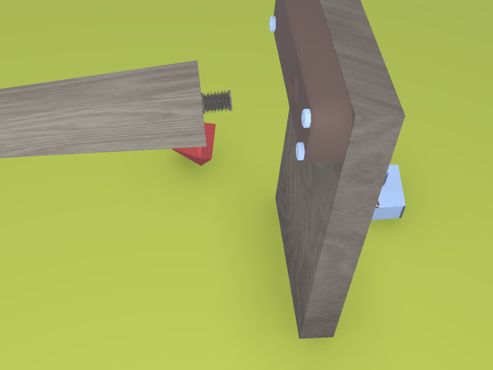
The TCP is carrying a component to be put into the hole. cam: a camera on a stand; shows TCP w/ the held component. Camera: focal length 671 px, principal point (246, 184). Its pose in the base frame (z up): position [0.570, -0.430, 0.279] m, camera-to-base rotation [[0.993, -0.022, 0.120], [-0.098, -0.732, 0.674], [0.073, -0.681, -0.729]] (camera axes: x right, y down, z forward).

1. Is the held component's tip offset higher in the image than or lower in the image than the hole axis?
lower

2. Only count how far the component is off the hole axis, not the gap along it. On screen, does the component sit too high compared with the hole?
No

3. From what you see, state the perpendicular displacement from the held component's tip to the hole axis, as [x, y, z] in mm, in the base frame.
[0.0, 4.5, 0.6]

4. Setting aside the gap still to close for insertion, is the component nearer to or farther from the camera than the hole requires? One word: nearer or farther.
nearer

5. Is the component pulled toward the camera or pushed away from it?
pulled

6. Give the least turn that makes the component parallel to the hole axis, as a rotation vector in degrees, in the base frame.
[0, 6, -1]

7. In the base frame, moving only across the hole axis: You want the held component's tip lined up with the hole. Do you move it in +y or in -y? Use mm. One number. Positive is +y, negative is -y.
+4

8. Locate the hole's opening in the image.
(291, 91)

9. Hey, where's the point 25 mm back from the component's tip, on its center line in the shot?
(161, 107)

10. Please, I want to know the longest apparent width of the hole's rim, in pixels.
23

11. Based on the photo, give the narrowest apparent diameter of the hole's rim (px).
4

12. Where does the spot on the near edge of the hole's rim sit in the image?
(293, 90)

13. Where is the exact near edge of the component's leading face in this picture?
(231, 100)

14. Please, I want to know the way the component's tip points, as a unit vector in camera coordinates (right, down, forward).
[0.99, -0.11, 0.05]

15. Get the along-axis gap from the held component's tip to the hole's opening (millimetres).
22

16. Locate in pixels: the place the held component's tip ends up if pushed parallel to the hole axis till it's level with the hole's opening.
(292, 100)
